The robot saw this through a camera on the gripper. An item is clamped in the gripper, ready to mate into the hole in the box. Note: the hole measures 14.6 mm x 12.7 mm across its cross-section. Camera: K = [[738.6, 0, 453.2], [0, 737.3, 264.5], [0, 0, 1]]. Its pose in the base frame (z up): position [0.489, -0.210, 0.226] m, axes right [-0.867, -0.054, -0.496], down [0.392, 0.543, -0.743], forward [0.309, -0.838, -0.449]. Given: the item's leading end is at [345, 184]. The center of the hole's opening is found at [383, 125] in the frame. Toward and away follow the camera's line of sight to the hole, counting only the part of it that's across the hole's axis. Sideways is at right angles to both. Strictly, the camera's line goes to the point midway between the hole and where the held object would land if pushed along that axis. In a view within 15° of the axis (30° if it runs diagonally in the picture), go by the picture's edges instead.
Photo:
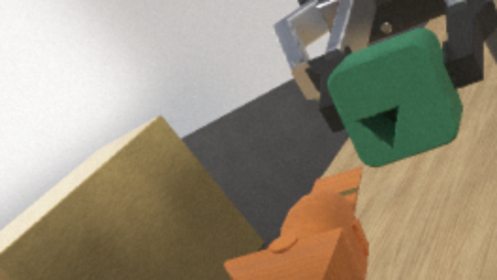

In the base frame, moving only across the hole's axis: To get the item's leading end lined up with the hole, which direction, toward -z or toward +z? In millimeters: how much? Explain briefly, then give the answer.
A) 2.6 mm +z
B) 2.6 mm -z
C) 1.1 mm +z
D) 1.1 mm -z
Move to the right ≈ 1.6 mm, along [-0.52, 0.06, -0.85]
Move away from the viewer ≈ -0.6 mm, along [0.86, 0.07, -0.51]
z: 1.6 × -0.85 + -0.6 × -0.51 = -1.1 mm
Answer: D

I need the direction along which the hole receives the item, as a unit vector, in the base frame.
[0.03, -1.00, -0.09]

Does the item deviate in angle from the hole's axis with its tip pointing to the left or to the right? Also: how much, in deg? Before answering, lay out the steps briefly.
Tip at [345, 184]
30 mm back along its center line: [329, 236]
If it were straight, that would be at [318, 233]
The difference has a component of 11.4 px to the right
At about 4.43 px/mm, that's 11.4 / 4.43 = 2.6 mm
Its back end leans asin(2.6 / 30) = 5° that way, so its tip points to the left
Answer: left, 5°

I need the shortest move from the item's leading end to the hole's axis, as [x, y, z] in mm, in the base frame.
[-1.3, 0.1, -1.0]

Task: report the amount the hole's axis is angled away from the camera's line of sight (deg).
19°

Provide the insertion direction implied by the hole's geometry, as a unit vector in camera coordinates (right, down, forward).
[0.07, -0.46, 0.88]

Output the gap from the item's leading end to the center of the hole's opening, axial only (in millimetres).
53.5 mm

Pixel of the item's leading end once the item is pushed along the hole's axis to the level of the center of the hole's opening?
[378, 125]
